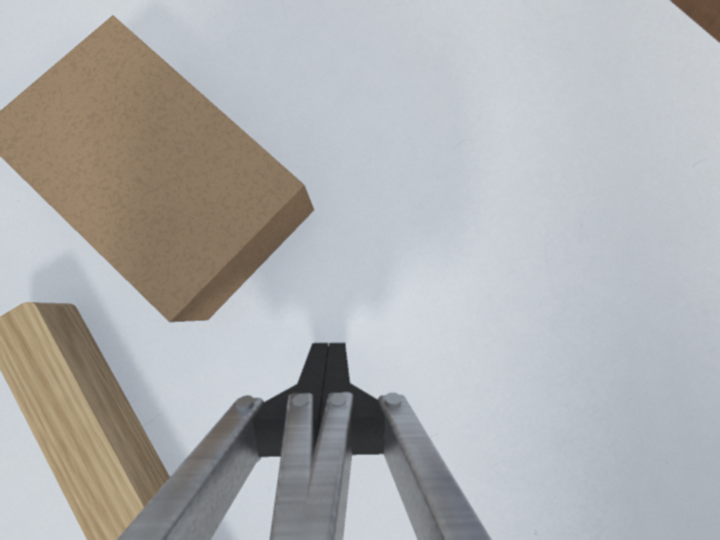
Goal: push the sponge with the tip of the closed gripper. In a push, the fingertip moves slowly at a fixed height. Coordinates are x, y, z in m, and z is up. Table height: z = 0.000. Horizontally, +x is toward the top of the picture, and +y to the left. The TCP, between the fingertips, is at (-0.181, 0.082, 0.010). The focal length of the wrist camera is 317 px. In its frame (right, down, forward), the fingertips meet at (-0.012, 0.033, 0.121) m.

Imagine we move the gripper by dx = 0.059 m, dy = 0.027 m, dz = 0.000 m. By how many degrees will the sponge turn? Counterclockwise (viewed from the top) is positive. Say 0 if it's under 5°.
8

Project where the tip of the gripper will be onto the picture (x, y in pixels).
(264, 207)

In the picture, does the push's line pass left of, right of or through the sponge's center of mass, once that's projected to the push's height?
Right of it

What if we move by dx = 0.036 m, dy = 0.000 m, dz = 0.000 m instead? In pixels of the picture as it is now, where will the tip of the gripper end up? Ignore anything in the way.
(330, 264)

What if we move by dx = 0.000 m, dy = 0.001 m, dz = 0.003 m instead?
(326, 359)

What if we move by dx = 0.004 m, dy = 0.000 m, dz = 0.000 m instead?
(329, 347)

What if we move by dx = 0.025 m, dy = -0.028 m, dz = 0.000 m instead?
(401, 292)
